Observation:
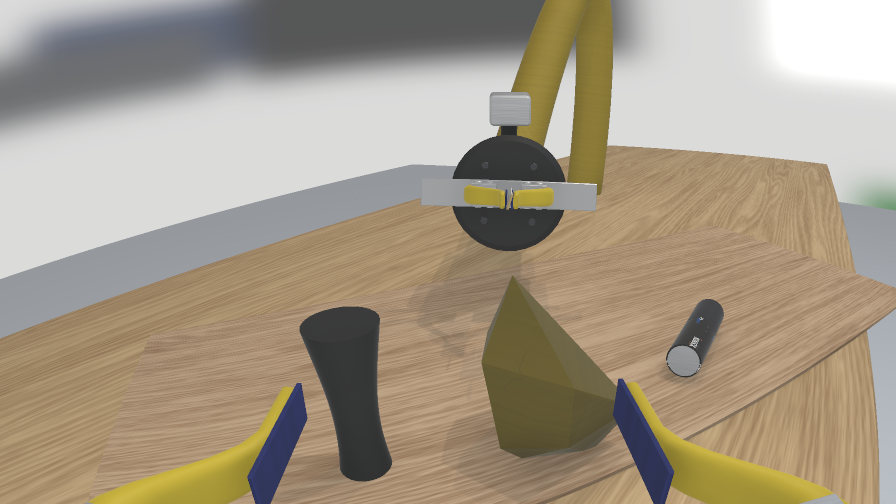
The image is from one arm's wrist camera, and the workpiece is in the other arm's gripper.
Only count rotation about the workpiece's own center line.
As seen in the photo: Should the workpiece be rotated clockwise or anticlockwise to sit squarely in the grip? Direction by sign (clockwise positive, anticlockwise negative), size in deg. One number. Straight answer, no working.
-16
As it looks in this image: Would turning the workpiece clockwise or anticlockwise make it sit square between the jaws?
Anticlockwise
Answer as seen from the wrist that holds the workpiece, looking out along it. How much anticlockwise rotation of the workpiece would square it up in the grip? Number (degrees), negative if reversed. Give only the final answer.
-16
